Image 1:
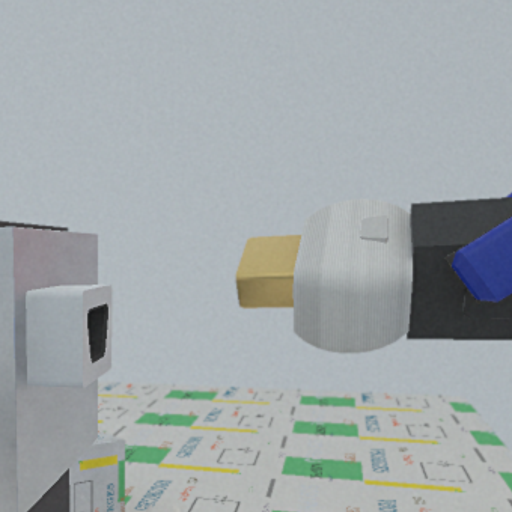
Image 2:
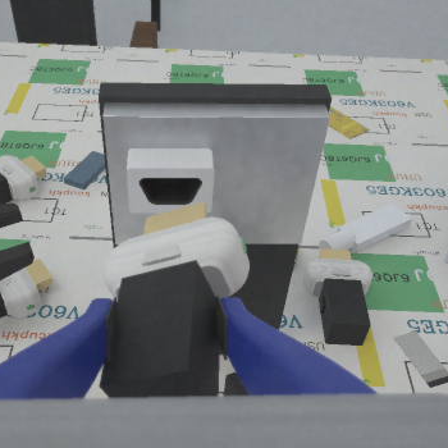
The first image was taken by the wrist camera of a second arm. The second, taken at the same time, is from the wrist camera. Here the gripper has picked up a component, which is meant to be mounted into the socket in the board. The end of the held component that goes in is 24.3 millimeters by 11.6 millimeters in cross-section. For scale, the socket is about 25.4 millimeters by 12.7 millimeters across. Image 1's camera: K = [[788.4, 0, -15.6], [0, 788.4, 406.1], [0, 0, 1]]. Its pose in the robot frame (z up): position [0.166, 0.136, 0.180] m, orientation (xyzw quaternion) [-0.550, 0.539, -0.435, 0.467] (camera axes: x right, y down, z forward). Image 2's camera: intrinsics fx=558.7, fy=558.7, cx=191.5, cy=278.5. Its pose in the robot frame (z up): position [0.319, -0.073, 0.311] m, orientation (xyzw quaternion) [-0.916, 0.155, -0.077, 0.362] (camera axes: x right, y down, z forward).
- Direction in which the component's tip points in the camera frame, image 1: [-0.90, -0.04, 0.43]
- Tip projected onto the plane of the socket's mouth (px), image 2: (178, 163)
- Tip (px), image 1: (242, 275)

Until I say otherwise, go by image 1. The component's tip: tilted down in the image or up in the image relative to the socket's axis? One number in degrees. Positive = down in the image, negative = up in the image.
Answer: 0.8
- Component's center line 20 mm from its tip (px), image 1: (327, 272)

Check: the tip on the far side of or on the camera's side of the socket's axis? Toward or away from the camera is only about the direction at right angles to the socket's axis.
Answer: Far side
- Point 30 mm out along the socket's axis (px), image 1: (213, 334)

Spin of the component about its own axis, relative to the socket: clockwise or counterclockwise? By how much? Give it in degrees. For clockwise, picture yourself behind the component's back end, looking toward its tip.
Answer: 23.1 deg counterclockwise
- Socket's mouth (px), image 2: (170, 191)
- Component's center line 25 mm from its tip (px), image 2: (175, 266)
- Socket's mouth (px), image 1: (98, 333)
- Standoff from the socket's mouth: 37 mm
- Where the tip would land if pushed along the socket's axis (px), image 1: (101, 277)
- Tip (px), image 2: (180, 220)

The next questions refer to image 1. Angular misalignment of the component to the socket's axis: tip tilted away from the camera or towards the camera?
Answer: Away

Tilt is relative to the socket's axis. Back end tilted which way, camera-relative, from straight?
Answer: Toward the camera.
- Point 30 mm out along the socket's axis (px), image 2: (171, 237)

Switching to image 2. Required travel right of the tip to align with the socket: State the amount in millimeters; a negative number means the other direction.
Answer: -4

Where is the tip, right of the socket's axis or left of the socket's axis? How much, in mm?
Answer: 4 mm right
